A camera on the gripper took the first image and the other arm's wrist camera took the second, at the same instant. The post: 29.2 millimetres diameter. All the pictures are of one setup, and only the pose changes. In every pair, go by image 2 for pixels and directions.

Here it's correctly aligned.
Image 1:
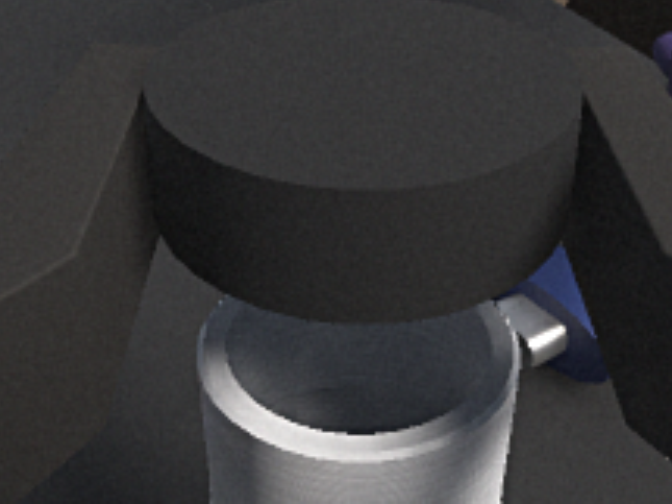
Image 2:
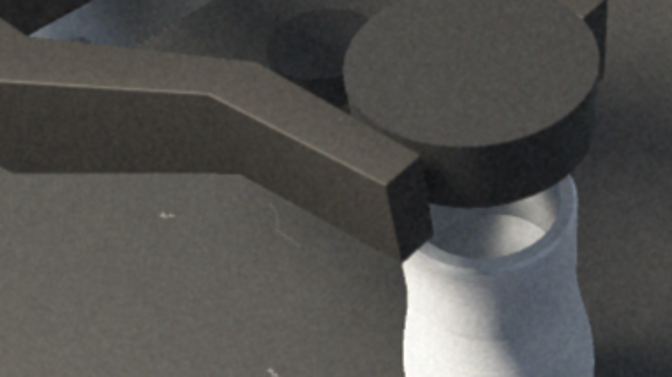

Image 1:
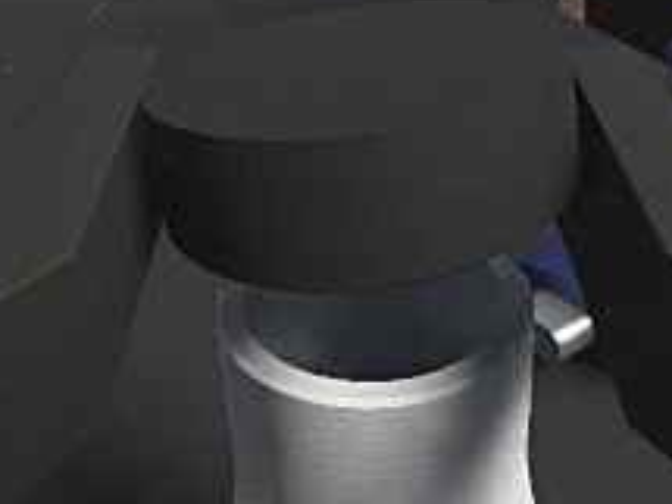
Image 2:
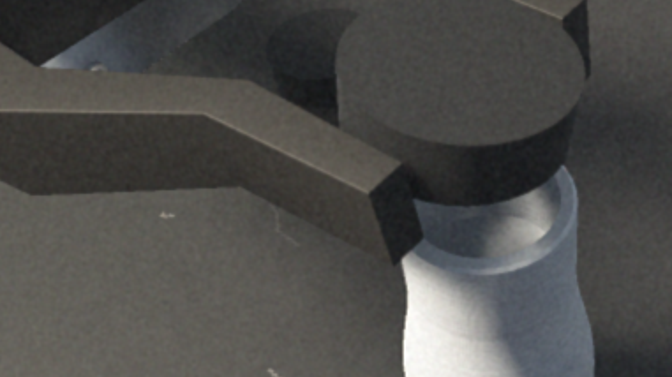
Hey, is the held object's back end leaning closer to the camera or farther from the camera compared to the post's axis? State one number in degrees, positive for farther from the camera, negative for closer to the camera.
0
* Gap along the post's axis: 1.4 cm

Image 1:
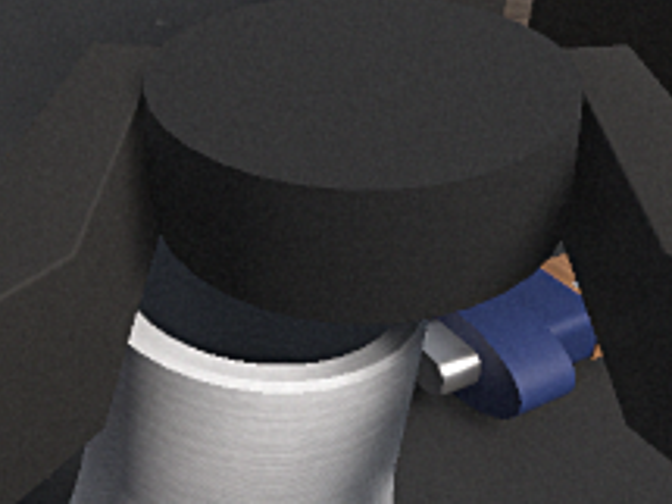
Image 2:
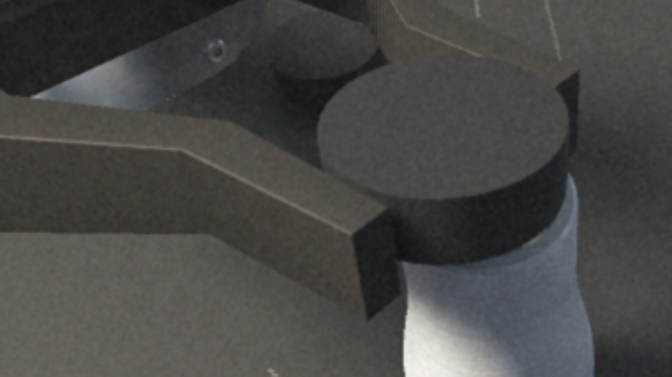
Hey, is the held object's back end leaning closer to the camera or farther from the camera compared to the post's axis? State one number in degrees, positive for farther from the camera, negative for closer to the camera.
+8
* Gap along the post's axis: 1.0 cm

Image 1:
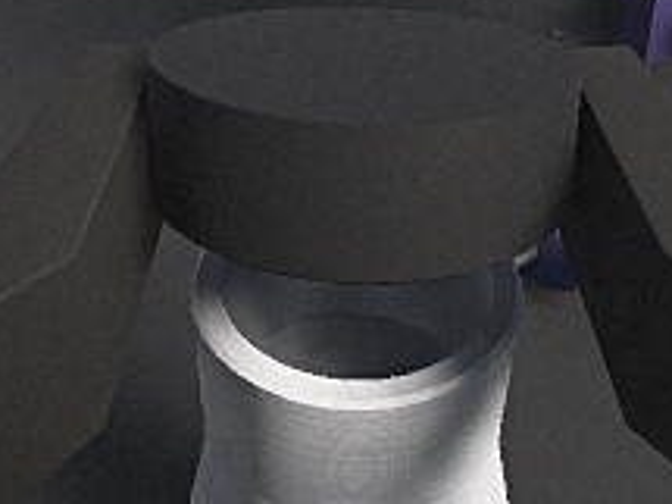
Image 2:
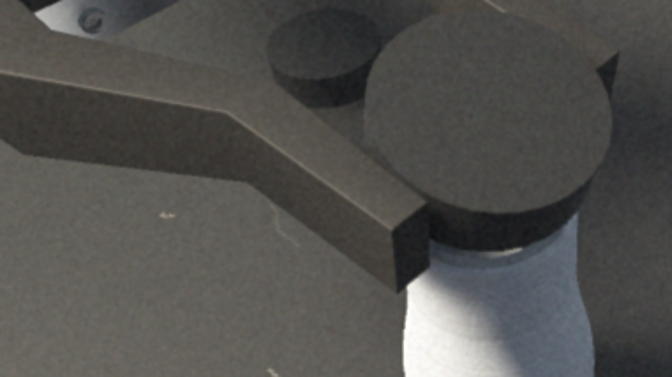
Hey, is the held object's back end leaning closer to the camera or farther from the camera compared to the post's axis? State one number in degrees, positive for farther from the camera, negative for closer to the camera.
-13
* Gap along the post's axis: 1.1 cm

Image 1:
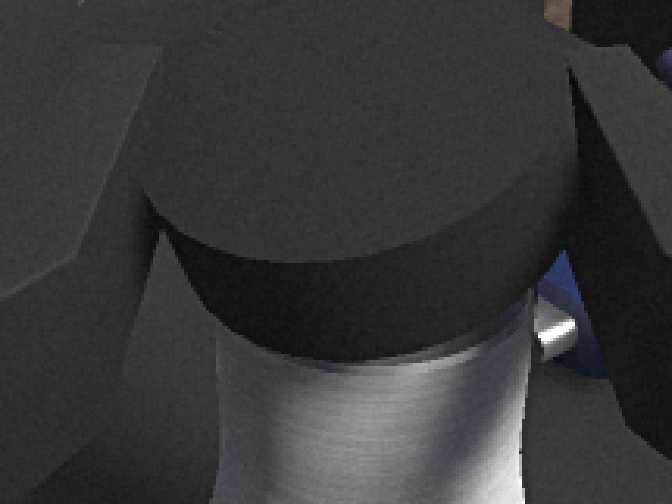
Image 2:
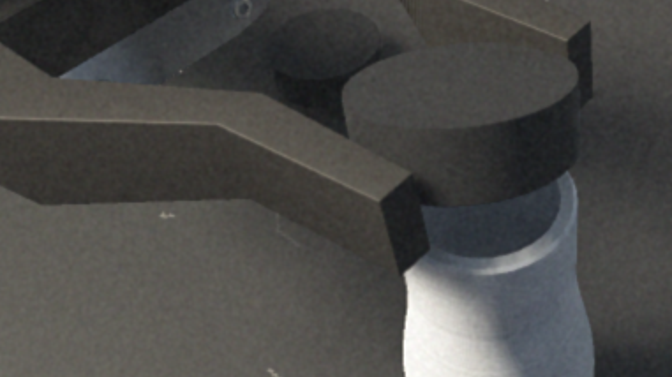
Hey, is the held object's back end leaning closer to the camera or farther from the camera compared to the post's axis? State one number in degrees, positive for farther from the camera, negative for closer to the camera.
+20
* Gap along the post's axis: 0.9 cm

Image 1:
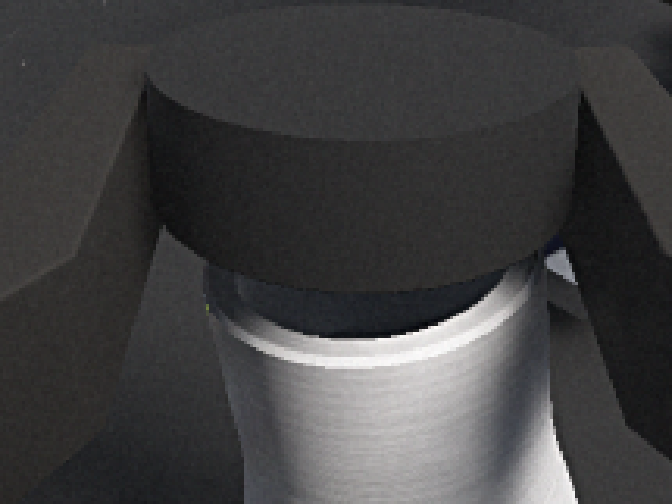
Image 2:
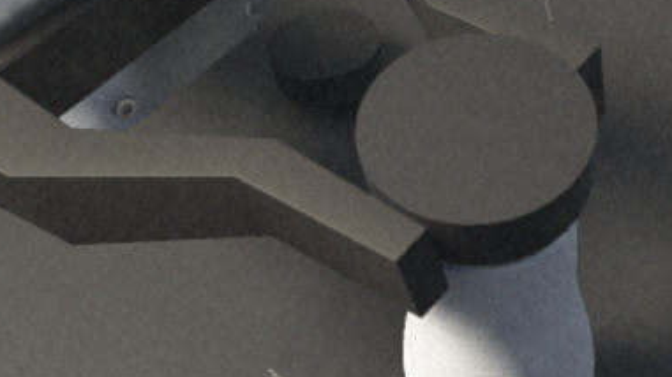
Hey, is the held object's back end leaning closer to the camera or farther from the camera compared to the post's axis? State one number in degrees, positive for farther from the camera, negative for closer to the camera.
-9
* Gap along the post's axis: 0.7 cm
